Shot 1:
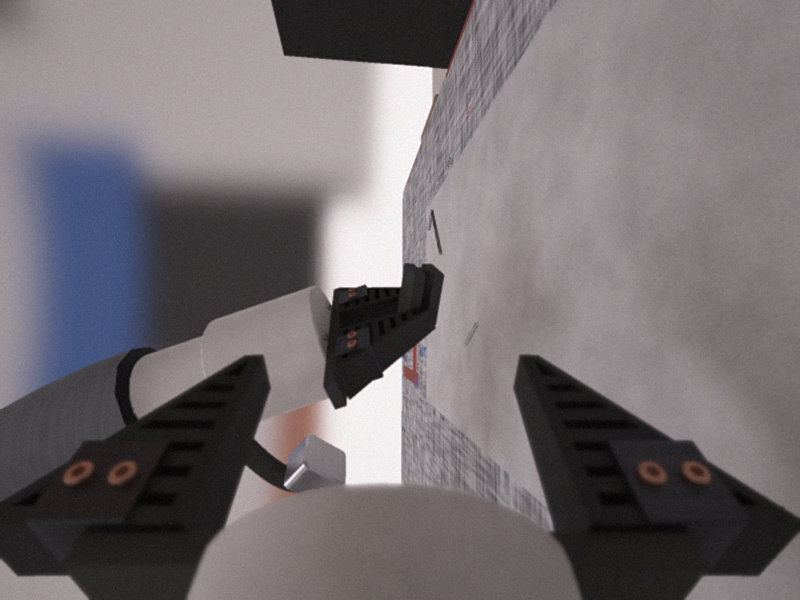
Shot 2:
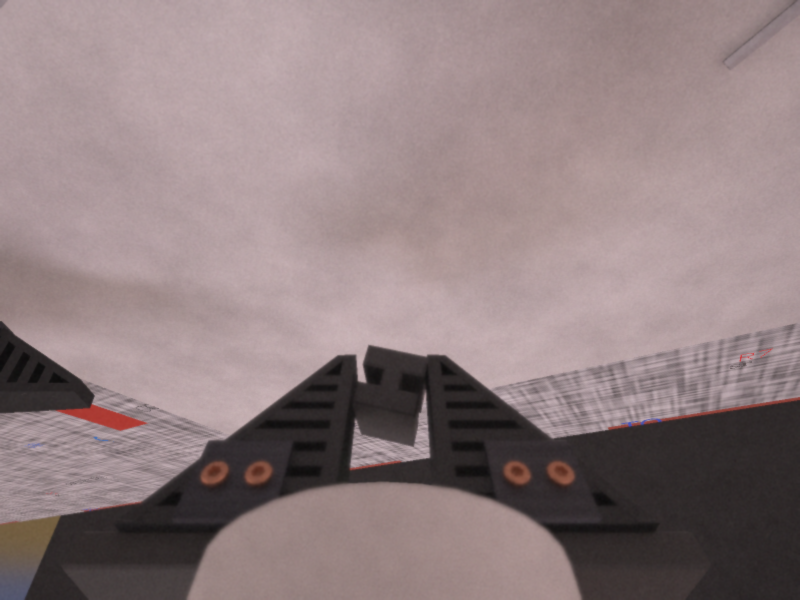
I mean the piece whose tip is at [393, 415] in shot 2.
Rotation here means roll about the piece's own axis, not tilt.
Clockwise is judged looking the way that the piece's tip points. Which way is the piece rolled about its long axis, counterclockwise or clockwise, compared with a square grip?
Clockwise
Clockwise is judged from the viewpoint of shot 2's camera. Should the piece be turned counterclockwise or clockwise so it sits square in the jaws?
Counterclockwise
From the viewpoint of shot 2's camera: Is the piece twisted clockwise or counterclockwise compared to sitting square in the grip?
Clockwise
